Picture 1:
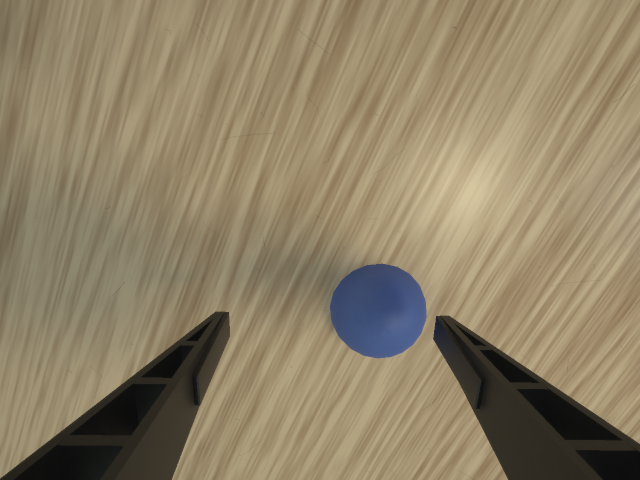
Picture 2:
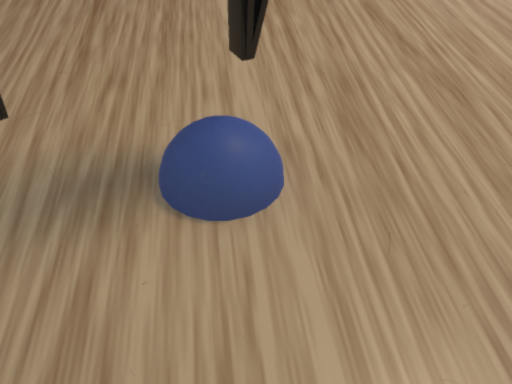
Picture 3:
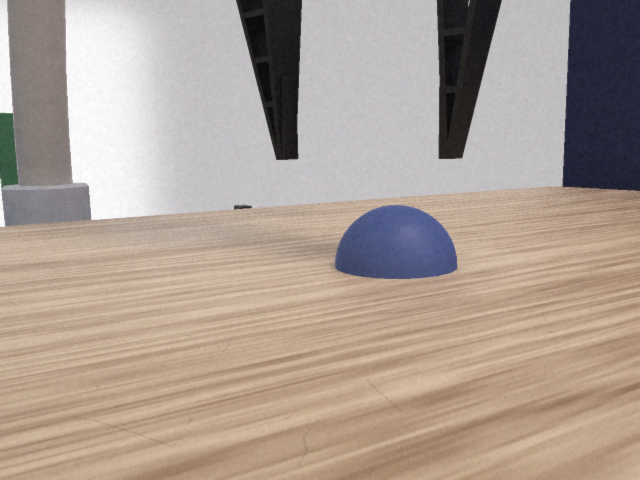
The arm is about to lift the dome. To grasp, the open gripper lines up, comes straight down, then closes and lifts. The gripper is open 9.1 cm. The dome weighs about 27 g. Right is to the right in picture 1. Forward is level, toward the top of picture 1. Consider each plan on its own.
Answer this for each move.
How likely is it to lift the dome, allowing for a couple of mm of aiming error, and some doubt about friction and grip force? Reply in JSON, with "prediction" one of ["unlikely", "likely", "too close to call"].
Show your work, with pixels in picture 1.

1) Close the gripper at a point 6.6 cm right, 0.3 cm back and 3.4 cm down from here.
Open fingertips: [367, 295] and [533, 298]
Their height above the table: 1.4 cm
Way in: a finger hits the dome at [367, 312].
Answer: {"prediction": "unlikely"}

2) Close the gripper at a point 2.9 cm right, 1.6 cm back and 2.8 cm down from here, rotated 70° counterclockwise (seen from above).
Open fingertips: [350, 392] and [420, 249]
Their height above the table: 2.0 cm
Way in: clear.
The fingers overlap it by 0.8 cm from their tips.
They meet a corner or a slope.
That's too steep for friction to hold.
Answer: {"prediction": "unlikely"}
